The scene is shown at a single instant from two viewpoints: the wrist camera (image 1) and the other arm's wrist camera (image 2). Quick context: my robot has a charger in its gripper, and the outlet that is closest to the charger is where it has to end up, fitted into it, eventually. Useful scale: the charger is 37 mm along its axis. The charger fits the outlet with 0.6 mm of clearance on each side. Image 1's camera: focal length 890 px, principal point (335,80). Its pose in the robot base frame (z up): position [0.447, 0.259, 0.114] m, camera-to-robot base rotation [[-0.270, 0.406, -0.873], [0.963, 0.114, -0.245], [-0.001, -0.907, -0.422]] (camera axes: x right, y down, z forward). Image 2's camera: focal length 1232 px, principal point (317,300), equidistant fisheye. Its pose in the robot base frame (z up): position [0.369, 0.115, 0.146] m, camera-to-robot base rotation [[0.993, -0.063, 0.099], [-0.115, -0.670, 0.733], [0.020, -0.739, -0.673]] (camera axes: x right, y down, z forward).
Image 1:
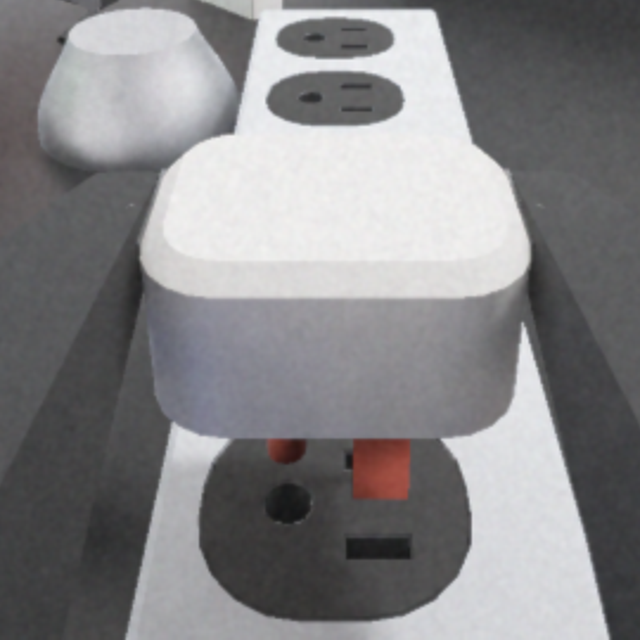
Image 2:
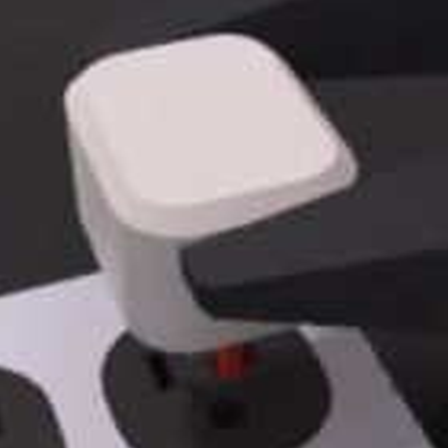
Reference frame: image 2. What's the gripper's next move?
It's lined up and straight, so slide it straight in.
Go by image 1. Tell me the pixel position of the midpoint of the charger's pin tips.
(335,451)
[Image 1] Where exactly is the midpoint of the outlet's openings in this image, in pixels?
(335,500)
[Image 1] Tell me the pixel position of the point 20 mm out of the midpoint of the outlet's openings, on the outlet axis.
(334,379)
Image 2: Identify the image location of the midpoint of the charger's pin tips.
(213,337)
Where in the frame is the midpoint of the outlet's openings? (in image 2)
(214,382)
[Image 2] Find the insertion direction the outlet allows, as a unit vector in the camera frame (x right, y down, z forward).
[-0.02, 0.74, 0.67]
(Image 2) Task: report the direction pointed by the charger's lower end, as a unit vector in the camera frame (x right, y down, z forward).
[-0.02, 0.74, 0.67]
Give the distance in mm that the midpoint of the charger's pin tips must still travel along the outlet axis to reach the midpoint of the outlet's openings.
9 mm
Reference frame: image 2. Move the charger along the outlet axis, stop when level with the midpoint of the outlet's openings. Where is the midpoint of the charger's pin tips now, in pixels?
(216,381)
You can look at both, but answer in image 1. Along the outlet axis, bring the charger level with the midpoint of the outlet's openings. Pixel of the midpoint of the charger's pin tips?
(335,502)
